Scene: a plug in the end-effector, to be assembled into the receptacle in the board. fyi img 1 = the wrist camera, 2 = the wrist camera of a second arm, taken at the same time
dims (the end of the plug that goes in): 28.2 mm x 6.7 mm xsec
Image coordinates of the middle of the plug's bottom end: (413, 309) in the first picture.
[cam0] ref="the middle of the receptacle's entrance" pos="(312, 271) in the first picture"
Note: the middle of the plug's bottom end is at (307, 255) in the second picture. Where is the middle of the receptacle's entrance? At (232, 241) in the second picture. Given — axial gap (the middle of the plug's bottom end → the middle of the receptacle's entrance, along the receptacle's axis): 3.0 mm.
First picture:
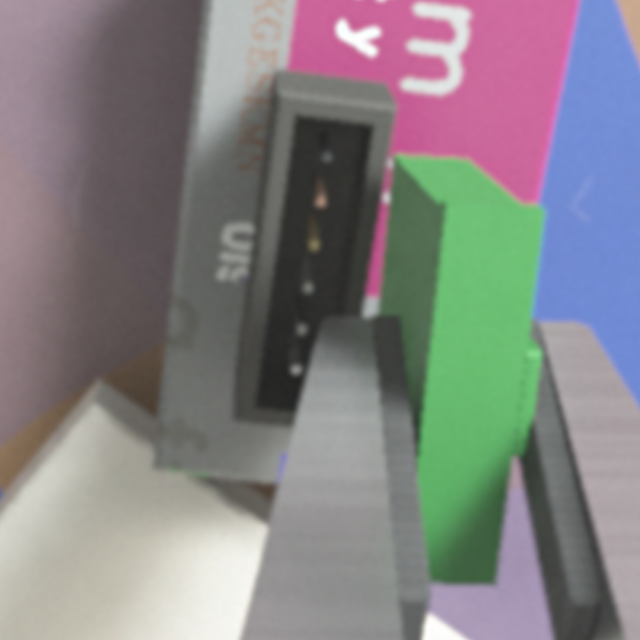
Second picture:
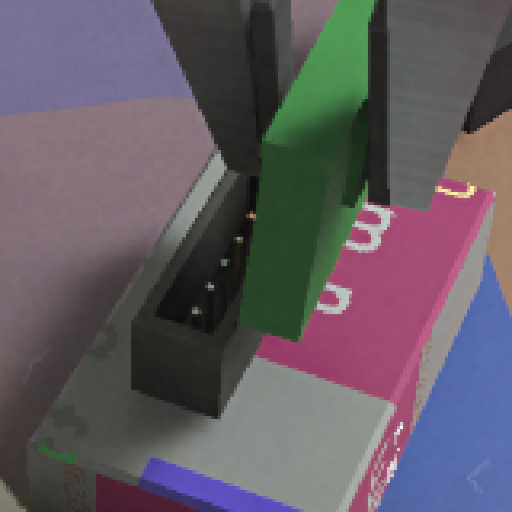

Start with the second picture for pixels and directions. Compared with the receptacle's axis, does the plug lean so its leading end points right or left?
Left
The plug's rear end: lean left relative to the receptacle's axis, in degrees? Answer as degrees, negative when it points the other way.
-4
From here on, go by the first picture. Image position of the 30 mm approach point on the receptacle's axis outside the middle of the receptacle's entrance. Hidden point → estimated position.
(330, 398)
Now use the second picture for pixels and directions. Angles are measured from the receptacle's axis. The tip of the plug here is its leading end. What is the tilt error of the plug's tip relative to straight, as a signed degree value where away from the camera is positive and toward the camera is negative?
-3°
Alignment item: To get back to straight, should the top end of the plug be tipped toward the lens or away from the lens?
The top end should be tipped 3° toward the lens.
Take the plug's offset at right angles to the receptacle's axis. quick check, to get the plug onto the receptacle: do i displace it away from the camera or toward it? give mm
away from the camera, 4 mm
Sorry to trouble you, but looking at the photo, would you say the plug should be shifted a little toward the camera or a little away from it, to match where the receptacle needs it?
away
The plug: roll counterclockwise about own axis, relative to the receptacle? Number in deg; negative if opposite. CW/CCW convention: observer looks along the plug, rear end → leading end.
3
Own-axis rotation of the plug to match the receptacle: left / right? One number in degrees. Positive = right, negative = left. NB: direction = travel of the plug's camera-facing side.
-3
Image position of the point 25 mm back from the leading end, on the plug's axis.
(339, 75)
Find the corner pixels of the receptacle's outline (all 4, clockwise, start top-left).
(250, 155), (306, 172), (213, 335), (152, 315)
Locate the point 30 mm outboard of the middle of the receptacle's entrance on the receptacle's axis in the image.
(242, 35)
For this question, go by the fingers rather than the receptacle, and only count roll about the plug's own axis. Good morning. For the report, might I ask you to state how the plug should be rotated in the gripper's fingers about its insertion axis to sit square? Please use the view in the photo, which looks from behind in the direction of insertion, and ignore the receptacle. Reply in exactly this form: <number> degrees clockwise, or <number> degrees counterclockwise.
3 degrees counterclockwise
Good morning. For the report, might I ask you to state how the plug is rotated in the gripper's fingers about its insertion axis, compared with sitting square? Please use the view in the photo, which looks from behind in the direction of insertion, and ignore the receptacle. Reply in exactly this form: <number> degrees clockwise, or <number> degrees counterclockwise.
3 degrees clockwise
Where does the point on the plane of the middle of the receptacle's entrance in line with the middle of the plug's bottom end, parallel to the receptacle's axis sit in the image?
(305, 274)
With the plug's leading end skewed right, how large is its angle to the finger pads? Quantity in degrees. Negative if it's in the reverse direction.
-4
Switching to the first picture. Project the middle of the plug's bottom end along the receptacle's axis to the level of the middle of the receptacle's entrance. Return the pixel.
(409, 298)
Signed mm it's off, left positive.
-8 mm
